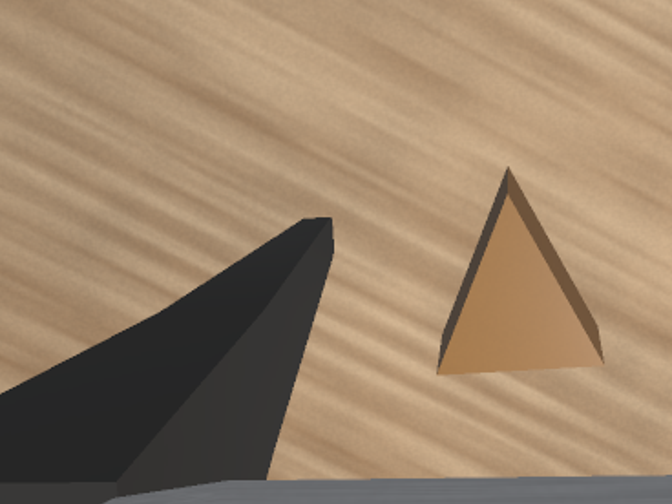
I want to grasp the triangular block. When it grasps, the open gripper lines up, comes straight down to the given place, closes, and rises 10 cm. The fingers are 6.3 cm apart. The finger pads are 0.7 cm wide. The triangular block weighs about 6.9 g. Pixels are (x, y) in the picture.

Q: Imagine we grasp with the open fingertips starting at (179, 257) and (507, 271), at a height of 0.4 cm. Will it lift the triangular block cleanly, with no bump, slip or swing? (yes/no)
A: no
